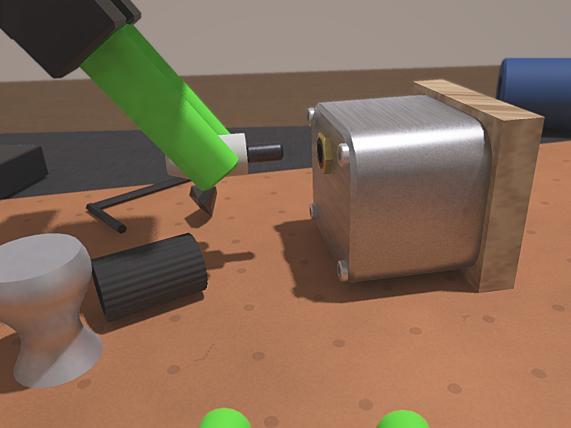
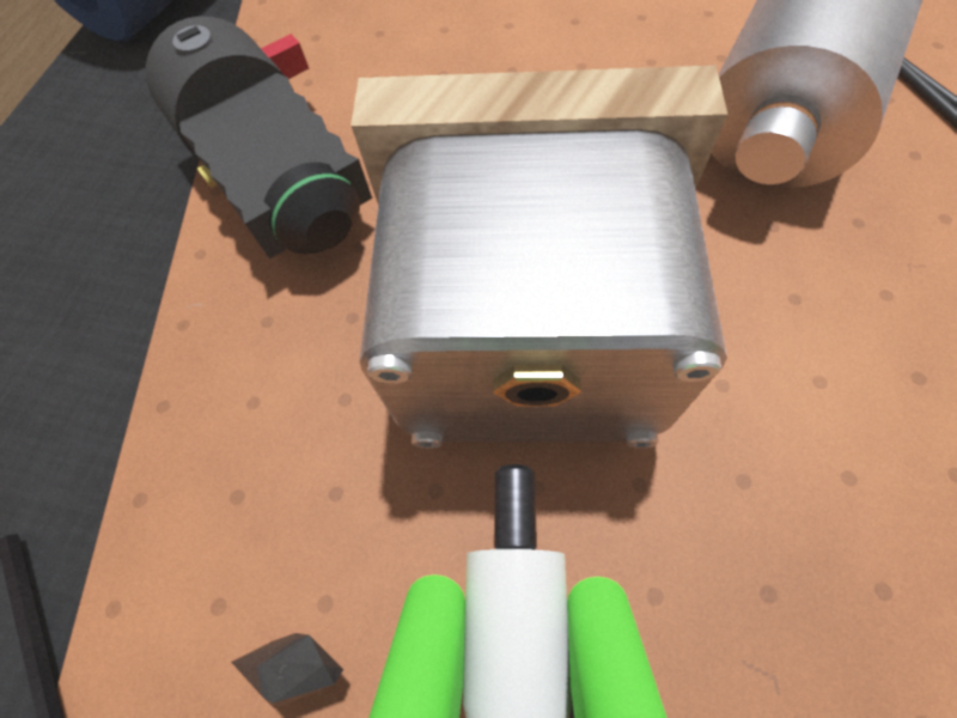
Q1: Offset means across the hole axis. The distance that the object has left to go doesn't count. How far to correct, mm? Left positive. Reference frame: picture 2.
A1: -3 mm
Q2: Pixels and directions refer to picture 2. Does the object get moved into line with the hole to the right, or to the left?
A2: right
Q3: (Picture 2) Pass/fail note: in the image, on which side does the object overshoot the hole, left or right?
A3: Left
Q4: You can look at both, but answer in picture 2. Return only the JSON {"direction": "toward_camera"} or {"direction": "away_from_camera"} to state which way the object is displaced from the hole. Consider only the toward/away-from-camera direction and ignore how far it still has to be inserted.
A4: {"direction": "toward_camera"}
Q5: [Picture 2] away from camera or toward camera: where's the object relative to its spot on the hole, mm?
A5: toward camera, 1 mm
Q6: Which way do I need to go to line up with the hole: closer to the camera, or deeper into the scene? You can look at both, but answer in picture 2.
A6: Deeper into the scene.
